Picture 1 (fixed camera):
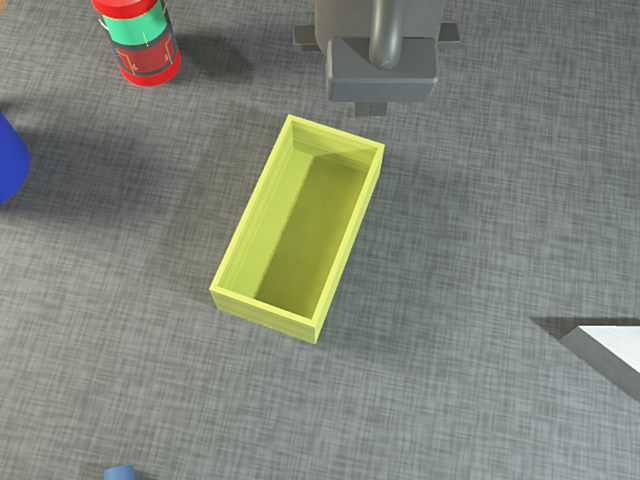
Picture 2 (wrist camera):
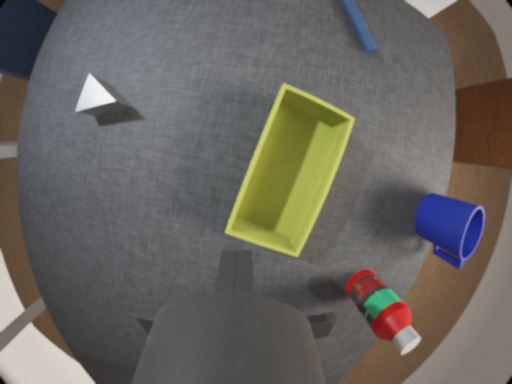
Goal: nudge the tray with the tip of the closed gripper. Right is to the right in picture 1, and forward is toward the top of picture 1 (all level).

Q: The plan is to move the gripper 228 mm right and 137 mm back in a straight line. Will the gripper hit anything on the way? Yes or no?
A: No
